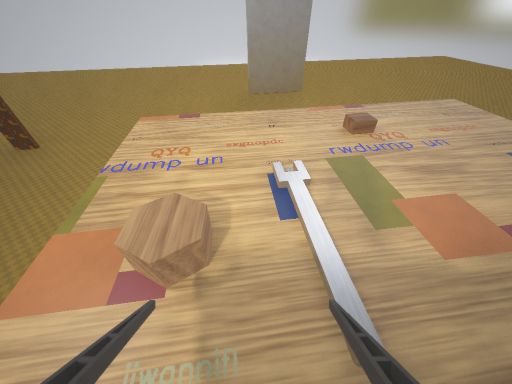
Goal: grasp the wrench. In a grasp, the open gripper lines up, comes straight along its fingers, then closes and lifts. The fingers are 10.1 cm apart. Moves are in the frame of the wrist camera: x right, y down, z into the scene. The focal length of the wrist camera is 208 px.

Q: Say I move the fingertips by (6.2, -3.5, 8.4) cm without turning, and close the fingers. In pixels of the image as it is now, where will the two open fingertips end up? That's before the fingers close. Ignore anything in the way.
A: (259, 222) and (361, 221)

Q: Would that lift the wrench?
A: Yes.

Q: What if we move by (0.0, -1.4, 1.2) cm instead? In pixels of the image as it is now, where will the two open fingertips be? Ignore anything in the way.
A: (164, 271) and (322, 270)

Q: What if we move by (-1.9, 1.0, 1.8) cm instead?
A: (139, 304) and (290, 304)
